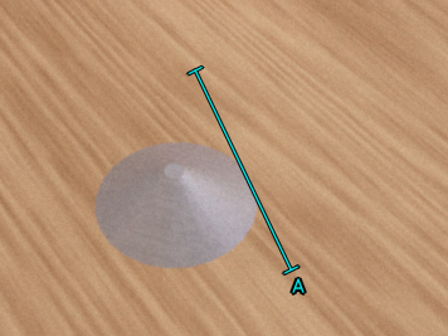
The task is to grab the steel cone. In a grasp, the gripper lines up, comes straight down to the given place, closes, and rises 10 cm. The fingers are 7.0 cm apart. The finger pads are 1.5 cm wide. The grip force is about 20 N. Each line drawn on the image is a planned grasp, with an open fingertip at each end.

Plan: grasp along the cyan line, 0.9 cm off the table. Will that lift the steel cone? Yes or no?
No
